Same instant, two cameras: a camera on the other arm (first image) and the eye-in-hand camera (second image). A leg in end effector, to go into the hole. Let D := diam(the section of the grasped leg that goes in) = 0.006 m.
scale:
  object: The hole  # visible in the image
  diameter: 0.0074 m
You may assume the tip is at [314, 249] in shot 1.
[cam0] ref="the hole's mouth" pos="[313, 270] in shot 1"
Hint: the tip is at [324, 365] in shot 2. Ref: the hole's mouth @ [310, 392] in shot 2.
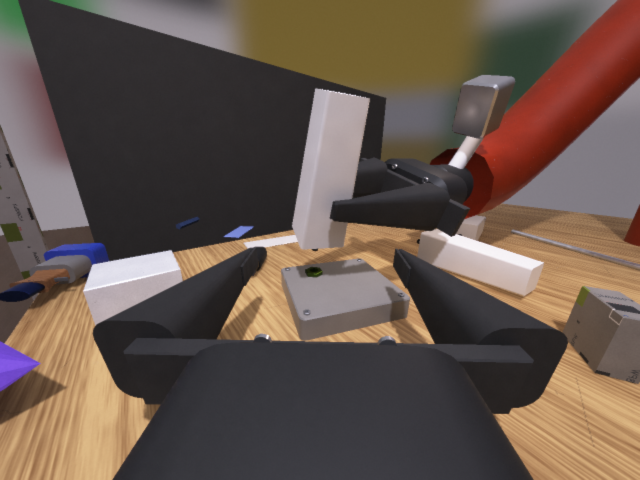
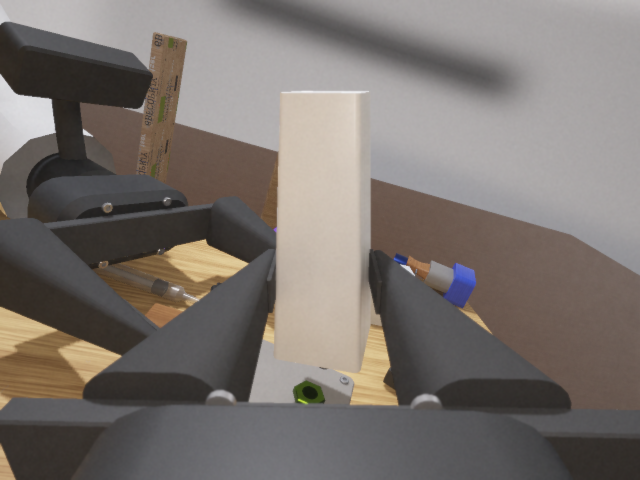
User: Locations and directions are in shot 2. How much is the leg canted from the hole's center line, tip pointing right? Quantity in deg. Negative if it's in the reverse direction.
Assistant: 17
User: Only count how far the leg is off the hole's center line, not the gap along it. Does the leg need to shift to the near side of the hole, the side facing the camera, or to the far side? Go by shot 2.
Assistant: far
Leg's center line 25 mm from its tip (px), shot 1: [319, 222]
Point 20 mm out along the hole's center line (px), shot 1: [314, 247]
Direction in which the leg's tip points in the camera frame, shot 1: [-0.15, 0.82, 0.55]
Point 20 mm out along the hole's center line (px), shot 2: [323, 358]
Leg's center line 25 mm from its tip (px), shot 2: [325, 314]
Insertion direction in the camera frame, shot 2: [-0.29, 0.88, 0.38]
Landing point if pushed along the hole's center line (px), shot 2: [312, 395]
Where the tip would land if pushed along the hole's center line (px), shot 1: [314, 269]
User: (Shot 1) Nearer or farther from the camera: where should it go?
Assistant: nearer
